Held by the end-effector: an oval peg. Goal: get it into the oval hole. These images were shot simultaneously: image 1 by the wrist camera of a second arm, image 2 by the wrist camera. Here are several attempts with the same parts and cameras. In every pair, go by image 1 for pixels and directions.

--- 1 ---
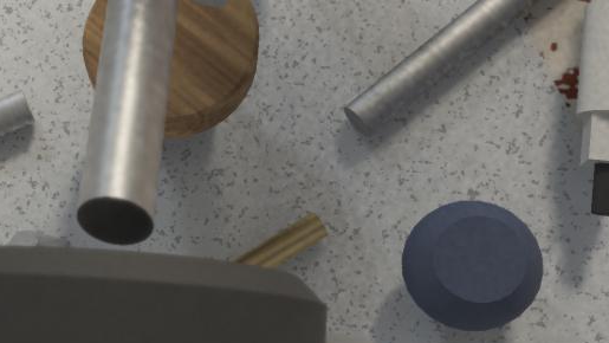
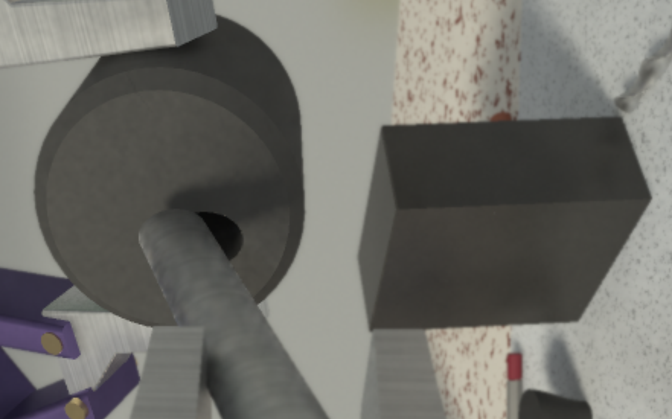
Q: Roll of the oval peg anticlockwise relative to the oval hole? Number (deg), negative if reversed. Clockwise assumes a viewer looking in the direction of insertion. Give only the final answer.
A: 0
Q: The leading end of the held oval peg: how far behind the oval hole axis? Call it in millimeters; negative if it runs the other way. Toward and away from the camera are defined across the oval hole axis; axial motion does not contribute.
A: -3.8
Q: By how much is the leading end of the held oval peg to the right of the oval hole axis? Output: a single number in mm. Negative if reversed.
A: -3.6
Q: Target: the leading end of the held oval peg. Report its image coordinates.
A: (115, 222)
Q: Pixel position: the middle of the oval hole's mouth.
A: (147, 279)
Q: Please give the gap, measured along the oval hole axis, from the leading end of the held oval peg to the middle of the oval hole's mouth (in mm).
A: 5.0

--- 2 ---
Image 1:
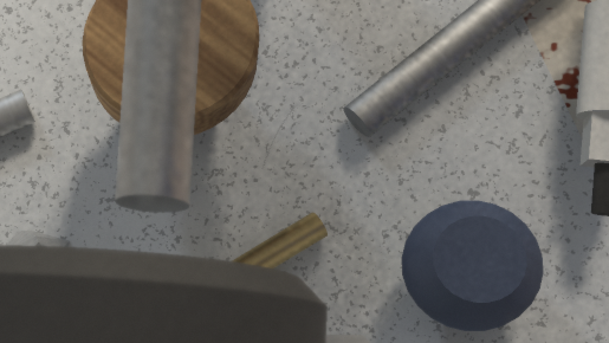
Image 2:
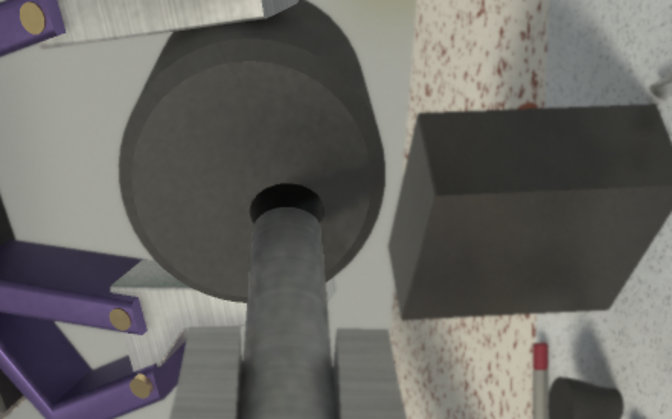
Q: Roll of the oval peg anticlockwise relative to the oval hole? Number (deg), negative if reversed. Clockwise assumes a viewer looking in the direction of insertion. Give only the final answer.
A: 0
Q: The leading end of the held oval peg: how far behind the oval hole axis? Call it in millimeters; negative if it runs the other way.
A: 0.0
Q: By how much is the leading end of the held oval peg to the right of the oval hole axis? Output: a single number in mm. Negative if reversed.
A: 0.0
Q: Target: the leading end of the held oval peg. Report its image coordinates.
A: (152, 204)
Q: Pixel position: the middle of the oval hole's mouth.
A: (147, 279)
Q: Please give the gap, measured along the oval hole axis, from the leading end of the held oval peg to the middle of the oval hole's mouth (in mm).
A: 7.7

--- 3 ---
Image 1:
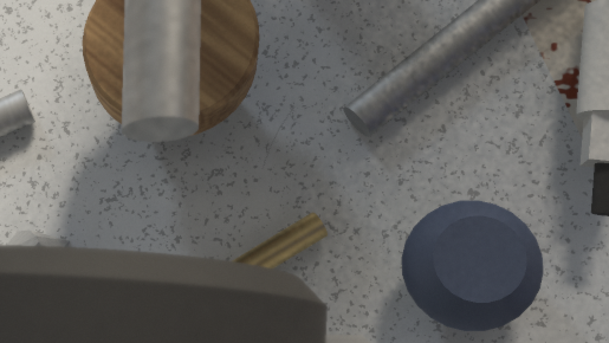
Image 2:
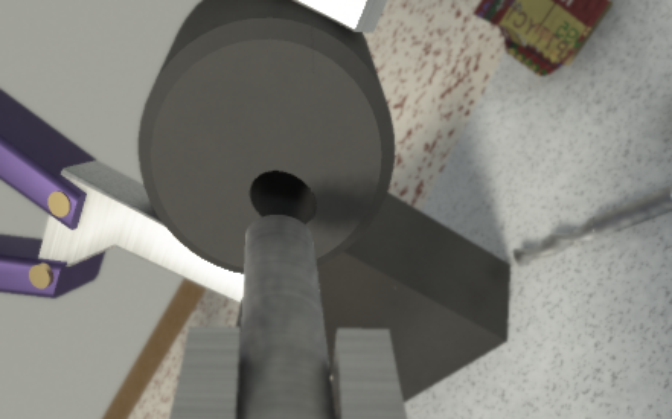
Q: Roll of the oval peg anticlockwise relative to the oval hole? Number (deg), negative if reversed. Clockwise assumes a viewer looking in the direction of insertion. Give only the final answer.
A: 23
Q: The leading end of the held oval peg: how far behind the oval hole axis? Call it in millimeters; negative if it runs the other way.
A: -0.5
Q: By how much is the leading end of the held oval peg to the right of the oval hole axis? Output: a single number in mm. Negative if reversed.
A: 0.3
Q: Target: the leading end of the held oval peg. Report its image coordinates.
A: (159, 129)
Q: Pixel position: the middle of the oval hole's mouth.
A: (147, 279)
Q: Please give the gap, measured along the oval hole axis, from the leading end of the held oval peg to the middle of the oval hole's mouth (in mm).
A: 15.2

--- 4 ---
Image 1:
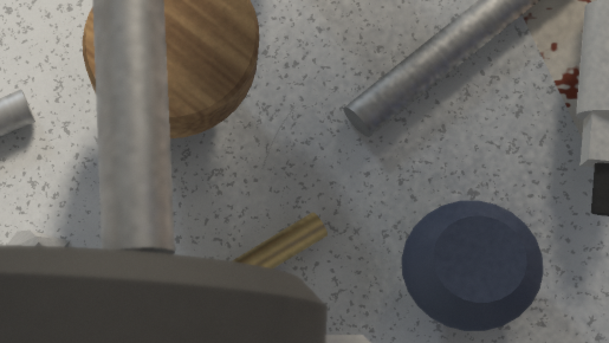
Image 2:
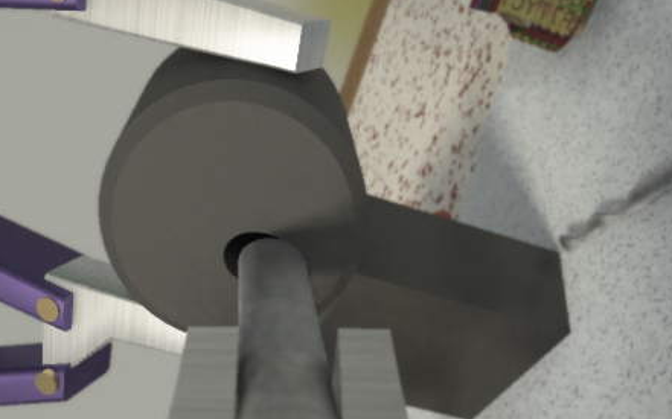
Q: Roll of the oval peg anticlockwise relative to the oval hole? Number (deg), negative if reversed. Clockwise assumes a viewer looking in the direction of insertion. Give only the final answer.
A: 9
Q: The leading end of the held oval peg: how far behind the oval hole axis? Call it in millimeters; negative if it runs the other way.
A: 1.7
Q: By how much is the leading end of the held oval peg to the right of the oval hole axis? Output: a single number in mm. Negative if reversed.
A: -1.1
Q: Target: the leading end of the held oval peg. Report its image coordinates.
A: (138, 254)
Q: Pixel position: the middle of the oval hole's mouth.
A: (147, 279)
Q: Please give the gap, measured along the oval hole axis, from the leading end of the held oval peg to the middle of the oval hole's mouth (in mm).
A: 2.7

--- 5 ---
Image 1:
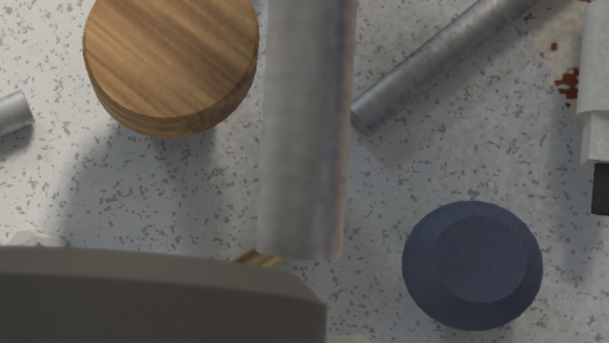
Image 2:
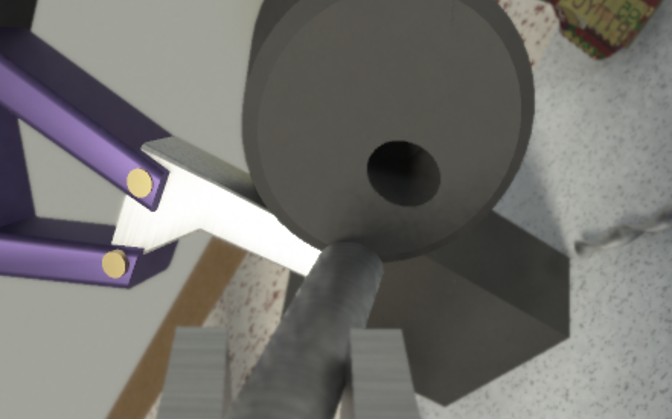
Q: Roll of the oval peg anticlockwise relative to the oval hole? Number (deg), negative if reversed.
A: 27
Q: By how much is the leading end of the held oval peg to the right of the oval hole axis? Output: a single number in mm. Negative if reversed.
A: 14.6
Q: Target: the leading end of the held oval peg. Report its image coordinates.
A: (297, 253)
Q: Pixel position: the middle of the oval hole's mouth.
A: (147, 279)
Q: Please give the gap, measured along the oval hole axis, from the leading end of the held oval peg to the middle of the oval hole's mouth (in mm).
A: 3.4
